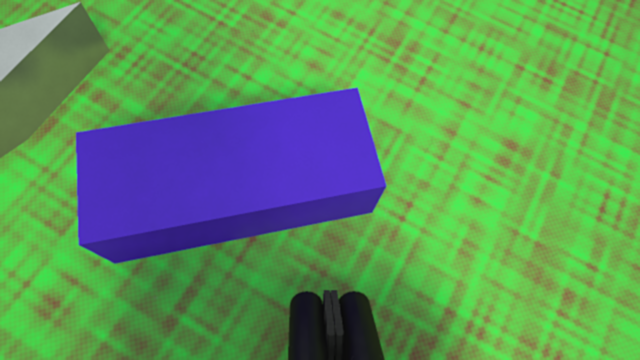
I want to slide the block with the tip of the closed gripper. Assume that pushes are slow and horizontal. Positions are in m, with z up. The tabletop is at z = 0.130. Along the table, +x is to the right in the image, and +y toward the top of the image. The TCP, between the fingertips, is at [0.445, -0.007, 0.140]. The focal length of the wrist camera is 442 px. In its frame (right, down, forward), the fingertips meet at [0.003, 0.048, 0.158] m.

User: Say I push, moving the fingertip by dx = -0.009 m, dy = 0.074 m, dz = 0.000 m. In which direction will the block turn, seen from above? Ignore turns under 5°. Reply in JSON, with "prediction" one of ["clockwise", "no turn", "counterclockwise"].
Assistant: {"prediction": "counterclockwise"}
